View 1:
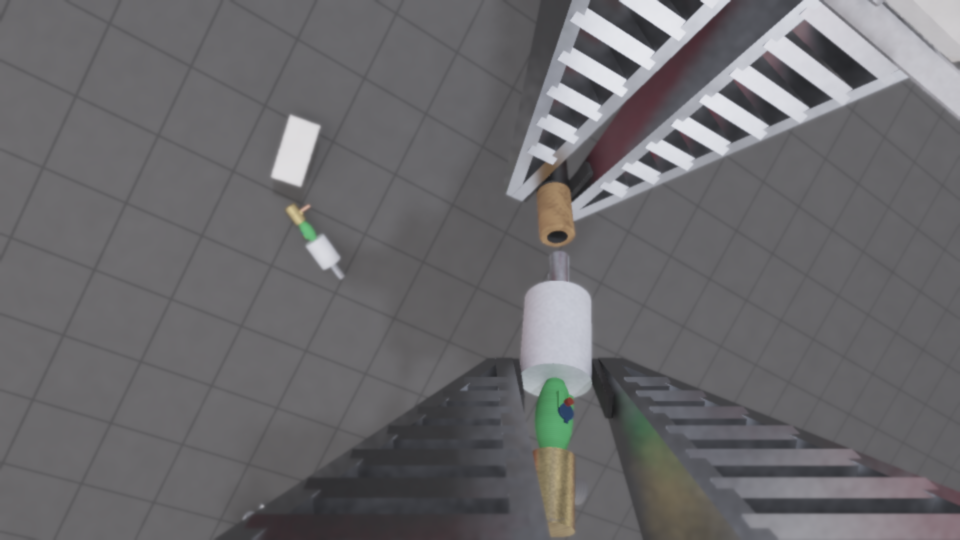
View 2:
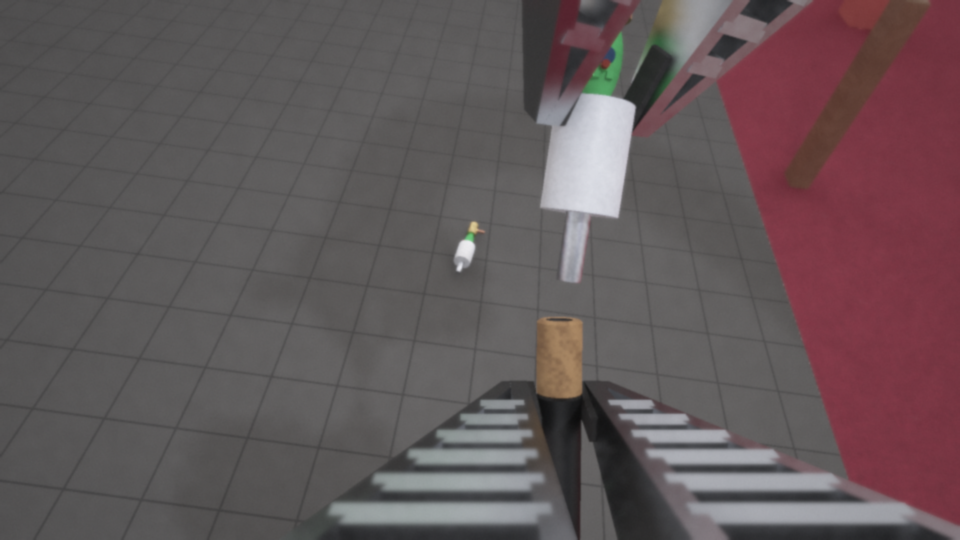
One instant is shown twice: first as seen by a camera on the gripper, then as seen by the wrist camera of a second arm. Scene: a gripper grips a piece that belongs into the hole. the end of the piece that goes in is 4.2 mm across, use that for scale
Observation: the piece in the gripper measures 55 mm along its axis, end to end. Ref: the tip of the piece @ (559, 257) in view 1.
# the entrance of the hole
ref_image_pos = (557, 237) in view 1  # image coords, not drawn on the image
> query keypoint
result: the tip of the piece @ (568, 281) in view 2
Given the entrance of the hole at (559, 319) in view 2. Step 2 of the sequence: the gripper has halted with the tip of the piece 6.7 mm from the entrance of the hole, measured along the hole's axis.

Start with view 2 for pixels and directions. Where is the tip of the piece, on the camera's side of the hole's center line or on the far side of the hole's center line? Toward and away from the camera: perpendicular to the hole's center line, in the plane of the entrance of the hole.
Camera's side
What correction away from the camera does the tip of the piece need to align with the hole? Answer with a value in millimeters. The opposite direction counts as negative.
1
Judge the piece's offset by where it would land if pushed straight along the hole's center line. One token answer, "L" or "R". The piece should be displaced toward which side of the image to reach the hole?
L
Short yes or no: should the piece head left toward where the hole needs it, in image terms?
Yes
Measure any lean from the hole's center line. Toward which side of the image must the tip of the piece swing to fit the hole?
Right
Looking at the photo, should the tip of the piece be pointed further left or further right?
It should be pointed further right.
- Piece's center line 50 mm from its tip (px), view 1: (551, 498)
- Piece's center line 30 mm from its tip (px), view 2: (595, 100)
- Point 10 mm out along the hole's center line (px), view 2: (560, 261)
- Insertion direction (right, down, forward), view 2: [0.00, 1.00, 0.06]
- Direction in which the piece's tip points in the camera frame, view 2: [-0.14, 0.99, 0.07]
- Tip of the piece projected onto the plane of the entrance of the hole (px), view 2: (567, 320)
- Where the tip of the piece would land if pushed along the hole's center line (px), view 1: (556, 231)
